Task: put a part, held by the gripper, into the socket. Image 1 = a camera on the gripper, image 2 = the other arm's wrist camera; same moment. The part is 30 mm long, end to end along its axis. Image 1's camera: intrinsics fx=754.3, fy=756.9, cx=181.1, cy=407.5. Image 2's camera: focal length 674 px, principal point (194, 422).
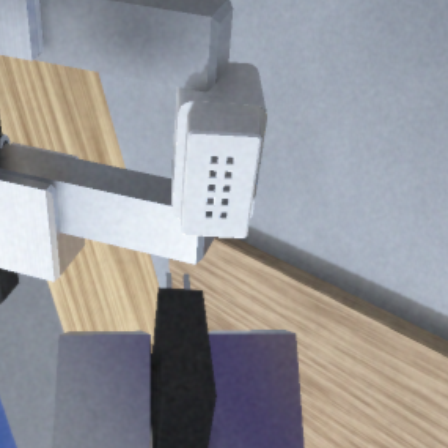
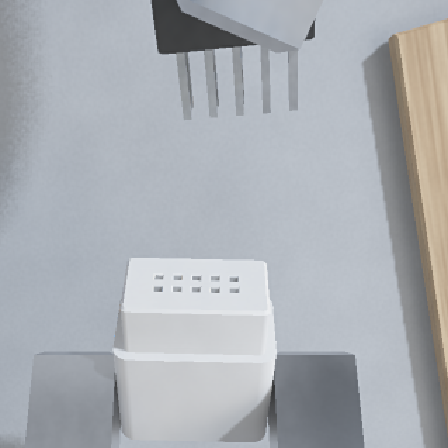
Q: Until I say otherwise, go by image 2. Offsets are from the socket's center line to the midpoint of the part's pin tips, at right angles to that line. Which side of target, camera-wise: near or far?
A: Near.

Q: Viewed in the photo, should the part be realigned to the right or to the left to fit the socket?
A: Left

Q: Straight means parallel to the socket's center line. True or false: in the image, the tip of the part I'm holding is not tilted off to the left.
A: True

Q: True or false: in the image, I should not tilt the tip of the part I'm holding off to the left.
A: False

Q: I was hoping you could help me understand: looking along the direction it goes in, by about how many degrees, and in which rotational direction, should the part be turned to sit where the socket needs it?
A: 2.2° counterclockwise

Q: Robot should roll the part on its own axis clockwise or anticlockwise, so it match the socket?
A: anticlockwise

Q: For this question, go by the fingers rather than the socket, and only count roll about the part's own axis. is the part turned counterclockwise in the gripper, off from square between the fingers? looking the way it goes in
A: no

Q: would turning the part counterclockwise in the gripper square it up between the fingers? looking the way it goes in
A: yes

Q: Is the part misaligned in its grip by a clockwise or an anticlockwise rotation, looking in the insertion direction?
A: Clockwise
